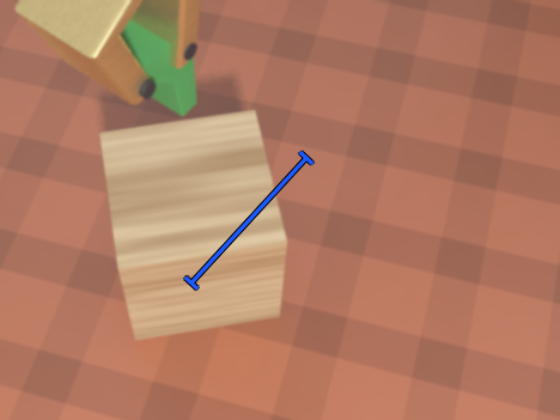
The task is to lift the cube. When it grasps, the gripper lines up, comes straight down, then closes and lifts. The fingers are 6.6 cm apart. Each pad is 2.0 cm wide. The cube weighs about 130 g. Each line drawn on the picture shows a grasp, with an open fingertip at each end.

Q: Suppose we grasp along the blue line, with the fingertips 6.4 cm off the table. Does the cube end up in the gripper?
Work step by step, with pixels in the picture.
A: Open fingertips: [191, 282] and [306, 157]
Way in: clear.
Between the pads: nothing. They close 0.4 cm short of it.
Answer: No
